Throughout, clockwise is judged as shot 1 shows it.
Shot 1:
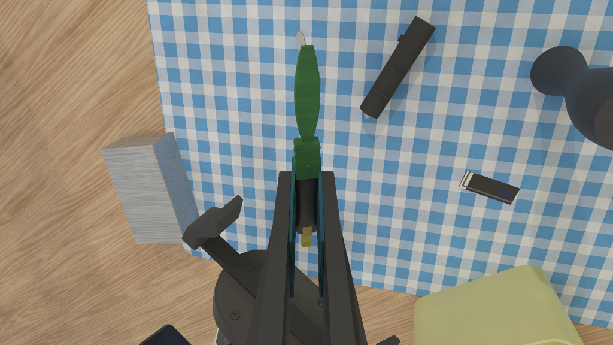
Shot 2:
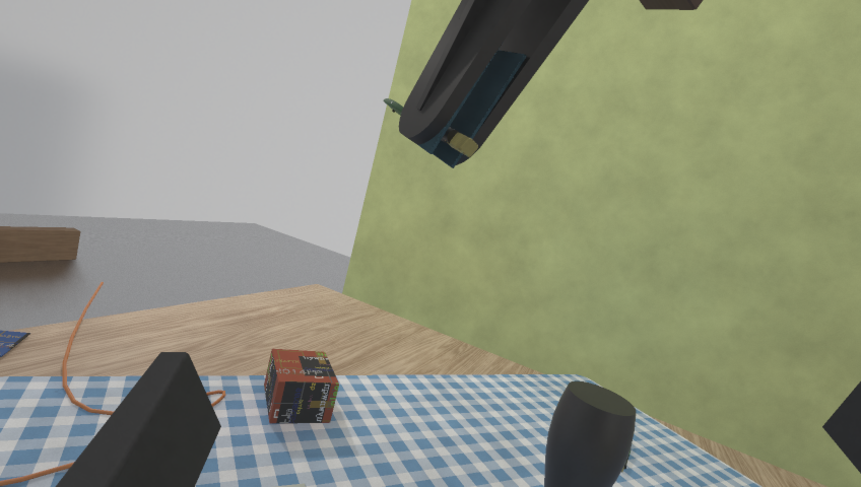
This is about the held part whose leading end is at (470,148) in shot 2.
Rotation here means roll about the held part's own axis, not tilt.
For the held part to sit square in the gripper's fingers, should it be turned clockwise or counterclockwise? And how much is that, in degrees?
clockwise, 7°
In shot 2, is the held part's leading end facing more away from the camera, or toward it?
toward
